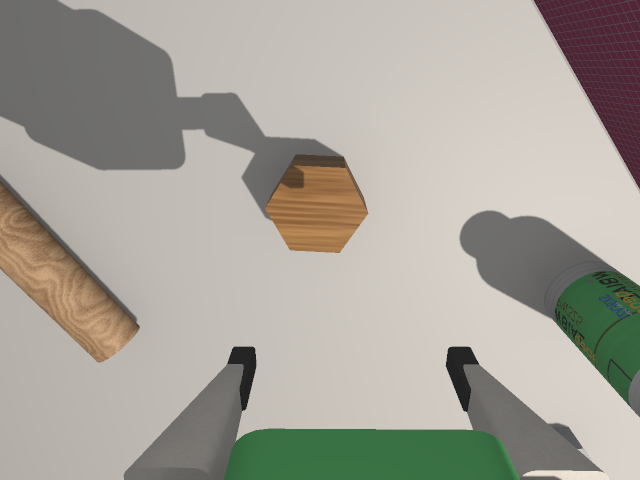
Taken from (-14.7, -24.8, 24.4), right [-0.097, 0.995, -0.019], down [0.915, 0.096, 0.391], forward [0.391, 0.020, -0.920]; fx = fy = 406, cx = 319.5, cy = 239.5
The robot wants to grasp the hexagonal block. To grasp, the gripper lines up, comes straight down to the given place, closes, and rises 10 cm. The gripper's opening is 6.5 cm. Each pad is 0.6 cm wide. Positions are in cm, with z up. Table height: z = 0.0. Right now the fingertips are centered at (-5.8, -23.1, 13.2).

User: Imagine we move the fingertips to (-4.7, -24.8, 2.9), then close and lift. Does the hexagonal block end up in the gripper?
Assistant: No.
